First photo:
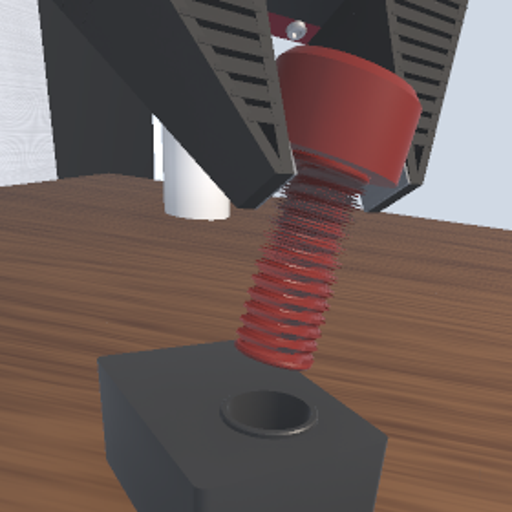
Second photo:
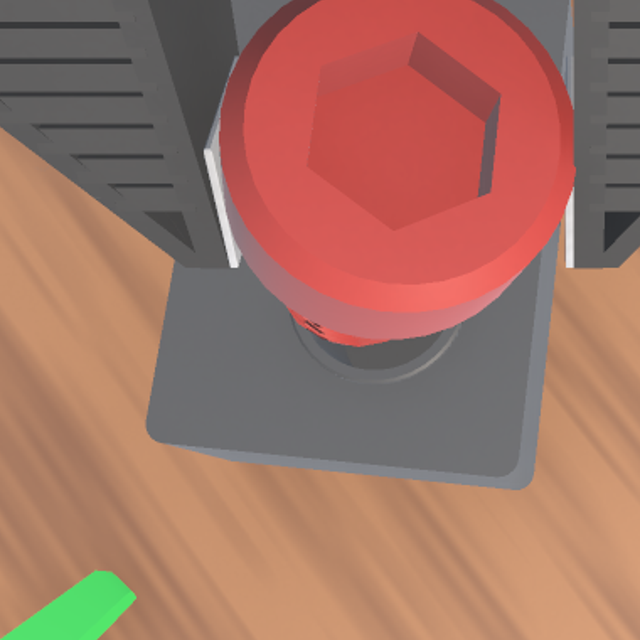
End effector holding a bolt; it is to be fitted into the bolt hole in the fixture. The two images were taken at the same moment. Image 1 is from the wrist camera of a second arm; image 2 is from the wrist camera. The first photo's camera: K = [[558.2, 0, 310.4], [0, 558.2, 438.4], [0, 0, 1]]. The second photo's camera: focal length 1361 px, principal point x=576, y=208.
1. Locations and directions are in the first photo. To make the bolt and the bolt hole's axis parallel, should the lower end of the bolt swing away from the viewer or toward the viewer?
away
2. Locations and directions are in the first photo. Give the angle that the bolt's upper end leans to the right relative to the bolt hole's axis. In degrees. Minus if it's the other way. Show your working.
Lower end at x=272, y=356
50 mm back along its center line: x=337, y=130
If it were straight, that would be at x=290, y=115
The difference has a component of 49.6 px to the right
At about 4.97 px/mm, that's 49.6 / 4.97 = 10.0 mm
Its upper end leans asin(10.0 / 50) = 12° that way, so its lower end points to the left
Answer: +12
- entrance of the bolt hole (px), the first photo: x=269, y=409
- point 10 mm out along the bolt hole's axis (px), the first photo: x=272, y=372
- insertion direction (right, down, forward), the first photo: [-0.10, 0.86, 0.50]
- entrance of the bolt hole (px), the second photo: x=377, y=292
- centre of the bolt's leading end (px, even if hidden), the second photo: x=355, y=271
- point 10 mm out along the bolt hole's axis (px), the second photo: x=364, y=278
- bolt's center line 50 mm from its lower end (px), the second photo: x=394, y=162
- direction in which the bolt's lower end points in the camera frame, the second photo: [-0.22, 0.24, 0.94]
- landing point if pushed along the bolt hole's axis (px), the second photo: x=375, y=292
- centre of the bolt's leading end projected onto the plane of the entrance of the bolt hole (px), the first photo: x=268, y=409
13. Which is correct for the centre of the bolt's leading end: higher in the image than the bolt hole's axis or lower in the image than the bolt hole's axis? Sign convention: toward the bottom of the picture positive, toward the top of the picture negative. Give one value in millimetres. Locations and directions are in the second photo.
-0.1
